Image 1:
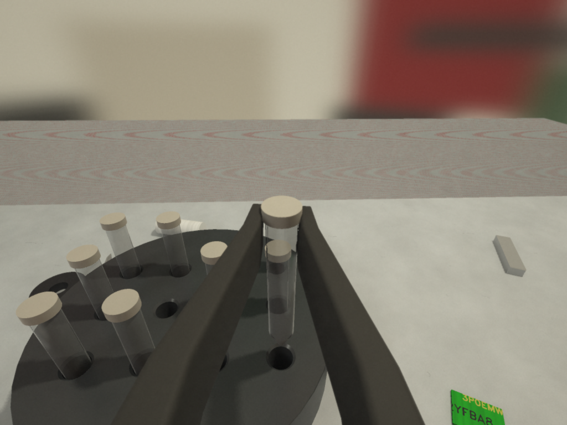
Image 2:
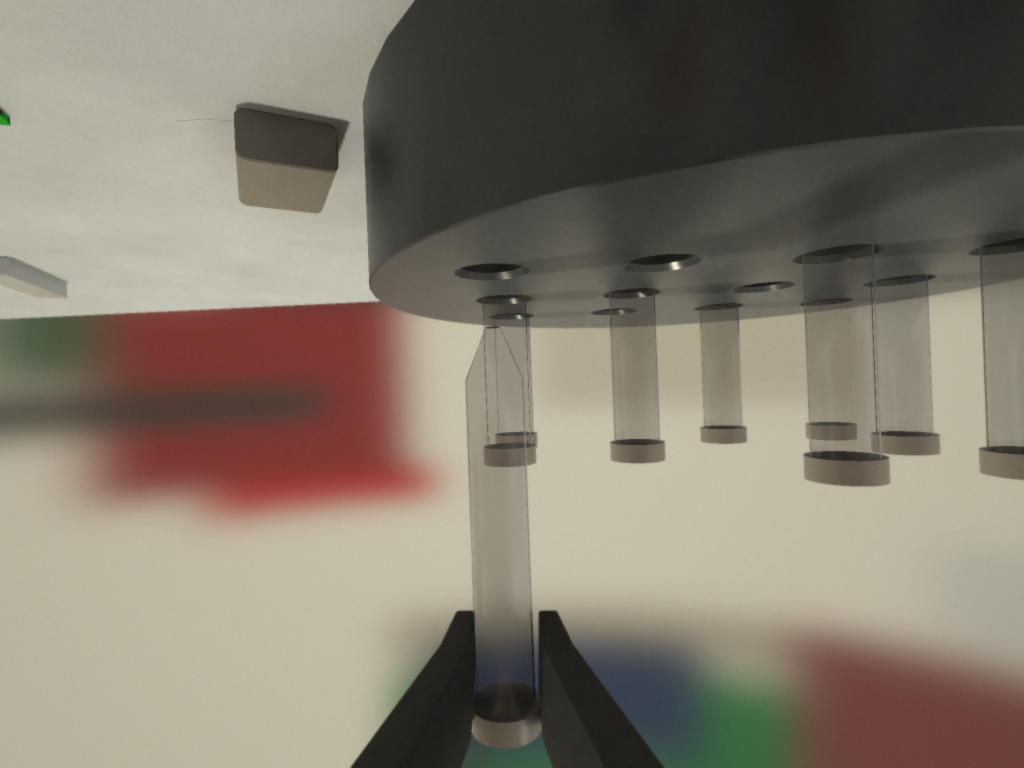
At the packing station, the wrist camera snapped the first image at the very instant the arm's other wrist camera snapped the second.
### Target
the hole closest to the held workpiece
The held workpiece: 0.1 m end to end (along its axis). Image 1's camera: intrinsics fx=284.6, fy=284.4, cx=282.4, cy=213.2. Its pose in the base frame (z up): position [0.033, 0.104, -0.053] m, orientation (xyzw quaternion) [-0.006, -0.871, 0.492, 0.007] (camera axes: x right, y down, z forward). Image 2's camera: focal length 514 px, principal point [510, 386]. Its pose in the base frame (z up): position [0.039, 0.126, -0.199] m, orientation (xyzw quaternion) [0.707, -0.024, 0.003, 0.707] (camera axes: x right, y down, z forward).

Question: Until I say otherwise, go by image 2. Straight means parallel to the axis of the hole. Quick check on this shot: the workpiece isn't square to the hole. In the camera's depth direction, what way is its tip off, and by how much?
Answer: Away from the camera, 2.0°
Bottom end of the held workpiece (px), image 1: [281, 342]
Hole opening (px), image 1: [280, 356]
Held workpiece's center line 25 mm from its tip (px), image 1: [281, 317]
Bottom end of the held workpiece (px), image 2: [492, 327]
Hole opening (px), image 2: [491, 272]
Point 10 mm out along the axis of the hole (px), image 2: [493, 311]
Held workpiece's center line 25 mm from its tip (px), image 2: [496, 424]
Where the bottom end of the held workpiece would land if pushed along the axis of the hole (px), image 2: [490, 272]
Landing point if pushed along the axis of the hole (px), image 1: [281, 356]
